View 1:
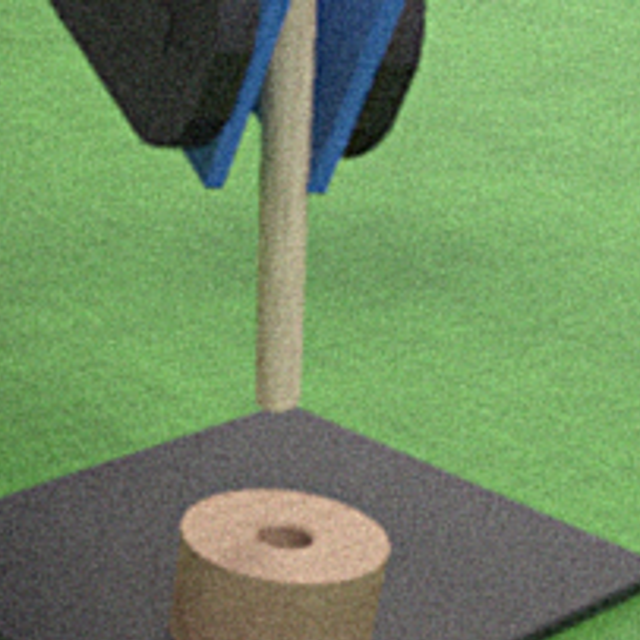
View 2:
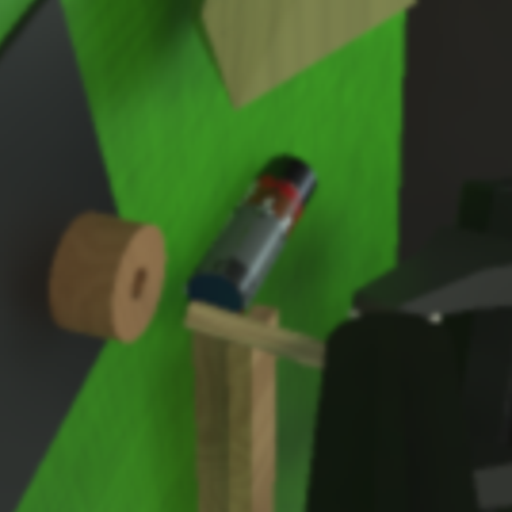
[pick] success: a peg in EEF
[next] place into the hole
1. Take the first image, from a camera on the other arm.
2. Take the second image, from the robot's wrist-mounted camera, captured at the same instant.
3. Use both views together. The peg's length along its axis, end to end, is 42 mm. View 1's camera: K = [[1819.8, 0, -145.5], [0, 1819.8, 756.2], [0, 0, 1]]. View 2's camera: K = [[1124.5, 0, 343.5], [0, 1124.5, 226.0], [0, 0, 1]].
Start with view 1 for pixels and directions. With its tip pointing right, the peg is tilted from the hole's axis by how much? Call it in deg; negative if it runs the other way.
6
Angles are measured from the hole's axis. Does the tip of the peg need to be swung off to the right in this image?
No.
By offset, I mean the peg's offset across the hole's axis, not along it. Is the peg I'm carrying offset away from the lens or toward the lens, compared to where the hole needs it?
It's offset away from the lens.
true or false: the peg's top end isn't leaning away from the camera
true
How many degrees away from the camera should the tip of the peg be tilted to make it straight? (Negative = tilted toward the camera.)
-14°
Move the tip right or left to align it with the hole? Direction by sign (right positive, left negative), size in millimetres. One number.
2.7
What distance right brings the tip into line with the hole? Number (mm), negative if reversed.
2.7
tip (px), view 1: (277, 398)
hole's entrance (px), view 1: (284, 534)
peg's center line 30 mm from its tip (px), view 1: (285, 107)
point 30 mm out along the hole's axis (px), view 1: (335, 229)
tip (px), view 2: (188, 313)
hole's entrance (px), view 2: (140, 283)
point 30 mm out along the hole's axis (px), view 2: (312, 321)
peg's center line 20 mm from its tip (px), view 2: (309, 351)
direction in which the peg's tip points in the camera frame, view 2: [-0.95, -0.30, -0.02]
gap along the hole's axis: 11.5 mm
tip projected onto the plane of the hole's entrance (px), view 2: (122, 299)
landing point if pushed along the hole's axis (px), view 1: (260, 505)
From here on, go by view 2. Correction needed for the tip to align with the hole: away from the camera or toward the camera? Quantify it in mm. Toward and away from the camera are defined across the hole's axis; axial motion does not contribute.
away, 5.7 mm
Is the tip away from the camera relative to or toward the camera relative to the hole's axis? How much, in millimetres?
toward, 5.7 mm
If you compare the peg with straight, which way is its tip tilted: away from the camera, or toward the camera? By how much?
Toward the camera, 14 degrees
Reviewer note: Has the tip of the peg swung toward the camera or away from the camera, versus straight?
The tip has swung 14° toward the camera.
